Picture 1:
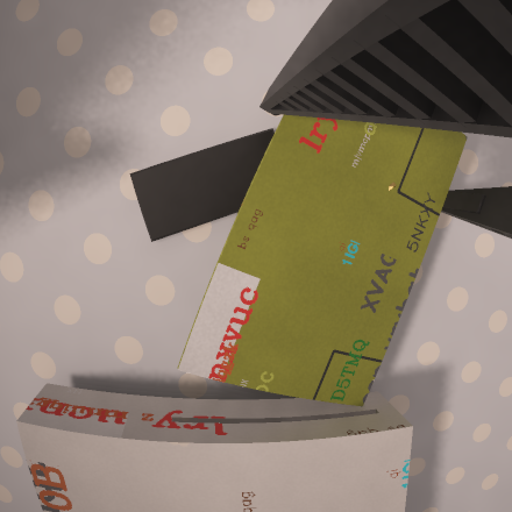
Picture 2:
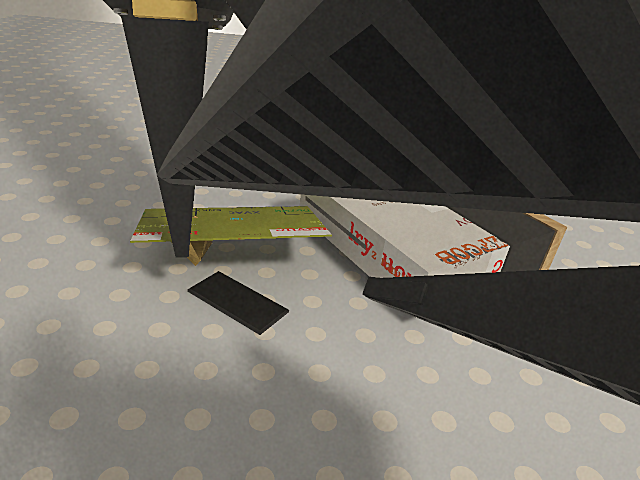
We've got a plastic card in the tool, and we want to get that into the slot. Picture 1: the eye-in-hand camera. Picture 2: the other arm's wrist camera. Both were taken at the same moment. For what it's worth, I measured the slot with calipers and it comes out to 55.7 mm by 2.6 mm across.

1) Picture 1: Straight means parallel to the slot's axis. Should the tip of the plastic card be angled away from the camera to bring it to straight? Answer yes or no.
yes
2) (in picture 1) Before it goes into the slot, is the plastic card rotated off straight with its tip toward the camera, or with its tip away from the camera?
It's rotated with its tip toward the camera.
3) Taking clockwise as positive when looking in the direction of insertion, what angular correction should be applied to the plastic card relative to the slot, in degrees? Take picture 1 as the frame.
14.2°
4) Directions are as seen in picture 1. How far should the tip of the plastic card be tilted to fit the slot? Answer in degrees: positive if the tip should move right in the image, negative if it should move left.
+19.9°
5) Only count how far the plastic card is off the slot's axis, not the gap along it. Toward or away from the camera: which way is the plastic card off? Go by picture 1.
Toward the camera
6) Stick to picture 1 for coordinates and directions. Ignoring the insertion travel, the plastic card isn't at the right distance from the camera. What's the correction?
Move it farther from the camera.
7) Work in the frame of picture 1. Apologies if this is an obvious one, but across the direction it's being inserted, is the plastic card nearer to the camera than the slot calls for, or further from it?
nearer
